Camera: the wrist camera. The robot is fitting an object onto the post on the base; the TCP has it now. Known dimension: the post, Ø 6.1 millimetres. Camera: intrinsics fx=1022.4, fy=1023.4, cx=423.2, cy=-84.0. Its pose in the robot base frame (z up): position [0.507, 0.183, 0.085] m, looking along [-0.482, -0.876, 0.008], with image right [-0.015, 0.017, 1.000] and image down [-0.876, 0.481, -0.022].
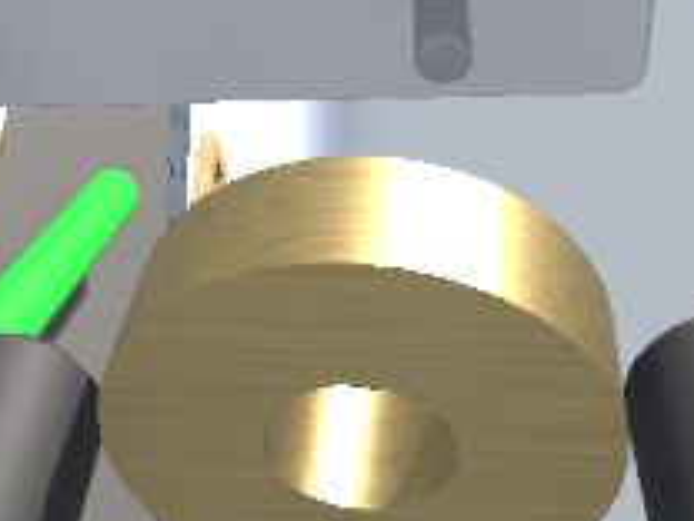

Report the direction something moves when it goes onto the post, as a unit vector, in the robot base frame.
[0.00, -1.00, 0.00]

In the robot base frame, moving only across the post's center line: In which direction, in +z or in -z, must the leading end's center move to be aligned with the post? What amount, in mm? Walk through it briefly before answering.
Move right ≈ 6.4 mm, along [-0.01, 0.00, 1.00]
Move away from the camera ≈ -4.0 mm, along [-1.00, 0.00, -0.01]
z: 6.4 × 1.0 + -4.0 × -0.01 = 6.4 mm
Final answer: +z, 6.4 mm

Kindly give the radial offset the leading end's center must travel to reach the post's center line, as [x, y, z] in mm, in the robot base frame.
[4.0, 0.0, 6.4]

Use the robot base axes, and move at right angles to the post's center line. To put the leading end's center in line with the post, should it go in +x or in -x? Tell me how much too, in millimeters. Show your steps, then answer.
Move right ≈ 6.4 mm, along [-0.01, 0.00, 1.00]
Move away from the camera ≈ -4.0 mm, along [-1.00, 0.00, -0.01]
x: 6.4 × -0.01 + -4.0 × -1.0 = 3.9 mm
Final answer: +x, 3.9 mm

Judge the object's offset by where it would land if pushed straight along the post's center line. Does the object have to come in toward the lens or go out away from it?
in

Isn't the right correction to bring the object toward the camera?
Yes
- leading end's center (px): (374, 333)
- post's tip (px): (443, 63)
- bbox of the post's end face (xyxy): [421, 45, 465, 81]
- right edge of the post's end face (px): (465, 63)
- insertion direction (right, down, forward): [-0.02, -0.48, 0.88]
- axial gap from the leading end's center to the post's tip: 29.2 mm
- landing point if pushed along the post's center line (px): (381, 96)
